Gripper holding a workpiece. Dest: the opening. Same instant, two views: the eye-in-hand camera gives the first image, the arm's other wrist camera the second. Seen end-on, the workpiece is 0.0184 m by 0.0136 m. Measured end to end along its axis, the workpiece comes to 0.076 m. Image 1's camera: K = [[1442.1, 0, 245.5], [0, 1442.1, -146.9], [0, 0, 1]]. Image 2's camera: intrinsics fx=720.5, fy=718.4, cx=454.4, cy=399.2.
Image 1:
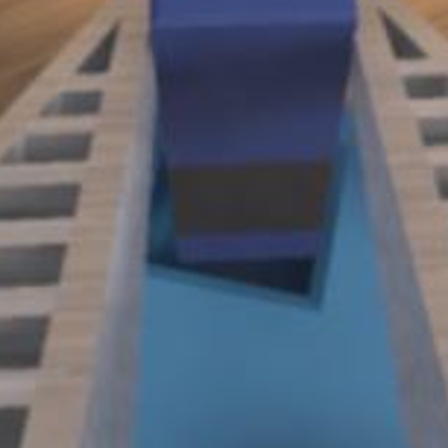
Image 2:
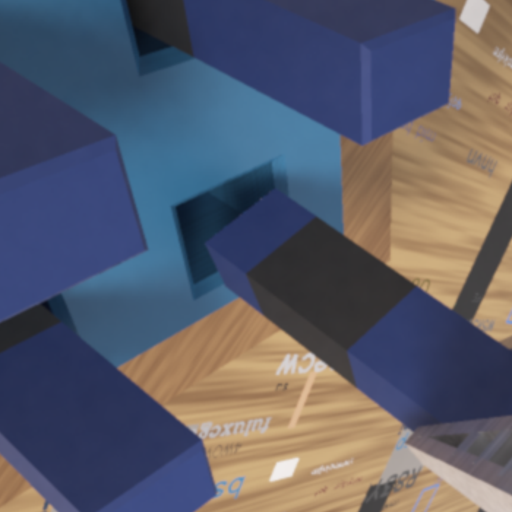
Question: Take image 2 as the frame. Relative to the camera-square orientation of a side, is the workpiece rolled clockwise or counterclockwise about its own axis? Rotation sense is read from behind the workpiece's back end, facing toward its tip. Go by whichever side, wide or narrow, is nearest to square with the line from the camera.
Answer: Clockwise

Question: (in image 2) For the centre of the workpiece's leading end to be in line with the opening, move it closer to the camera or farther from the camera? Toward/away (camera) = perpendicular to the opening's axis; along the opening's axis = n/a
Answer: Farther

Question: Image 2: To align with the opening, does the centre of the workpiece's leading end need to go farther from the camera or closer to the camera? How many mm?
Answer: 2.1 mm farther

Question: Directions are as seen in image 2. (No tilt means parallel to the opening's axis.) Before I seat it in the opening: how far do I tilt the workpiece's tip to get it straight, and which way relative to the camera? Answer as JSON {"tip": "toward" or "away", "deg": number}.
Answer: {"tip": "away", "deg": 4}

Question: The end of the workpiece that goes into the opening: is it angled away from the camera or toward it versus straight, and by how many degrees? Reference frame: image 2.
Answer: Toward the camera, 4°

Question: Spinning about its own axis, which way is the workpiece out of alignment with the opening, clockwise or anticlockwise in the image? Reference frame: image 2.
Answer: It's out anticlockwise.

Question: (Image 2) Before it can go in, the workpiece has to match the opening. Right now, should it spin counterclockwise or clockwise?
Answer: clockwise
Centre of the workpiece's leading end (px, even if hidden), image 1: (246, 210)
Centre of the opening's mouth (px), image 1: (236, 207)
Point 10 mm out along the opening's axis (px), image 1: (235, 189)
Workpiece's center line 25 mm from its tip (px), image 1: (247, 146)
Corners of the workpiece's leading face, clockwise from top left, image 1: (184, 170), (305, 165), (311, 251), (185, 257)
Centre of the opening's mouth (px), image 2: (238, 227)
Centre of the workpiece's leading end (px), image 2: (247, 236)
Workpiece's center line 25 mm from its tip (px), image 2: (334, 299)
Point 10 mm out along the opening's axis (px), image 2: (271, 248)
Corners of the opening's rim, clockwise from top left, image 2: (181, 210), (278, 165), (286, 241), (199, 289)
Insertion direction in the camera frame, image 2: [-0.77, -0.51, 0.38]
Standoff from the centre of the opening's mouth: 5.0 mm
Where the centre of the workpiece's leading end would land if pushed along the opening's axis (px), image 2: (231, 225)
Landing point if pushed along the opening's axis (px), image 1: (246, 218)

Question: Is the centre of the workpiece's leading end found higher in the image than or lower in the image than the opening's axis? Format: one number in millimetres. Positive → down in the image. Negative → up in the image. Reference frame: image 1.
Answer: 1.6

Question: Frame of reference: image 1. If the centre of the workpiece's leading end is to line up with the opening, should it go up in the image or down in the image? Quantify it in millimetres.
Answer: 1.6 mm up
